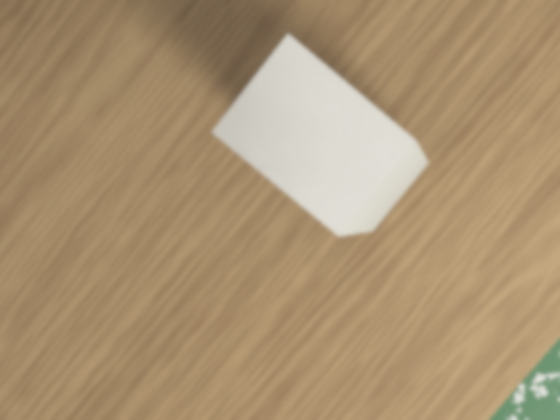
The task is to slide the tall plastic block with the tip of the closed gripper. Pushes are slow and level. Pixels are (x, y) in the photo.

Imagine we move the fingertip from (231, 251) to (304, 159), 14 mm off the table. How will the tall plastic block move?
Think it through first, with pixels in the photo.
In the photo, it goes mostly up.
The center of mass is at (338, 149). Projected to the push's height, it's at (349, 156).
The push's line passes left of the center of mass.
Pushing up, left of the center of mass, turns it clockwise.
Answer: It slides, and turns clockwise by about 15° (seen from above).
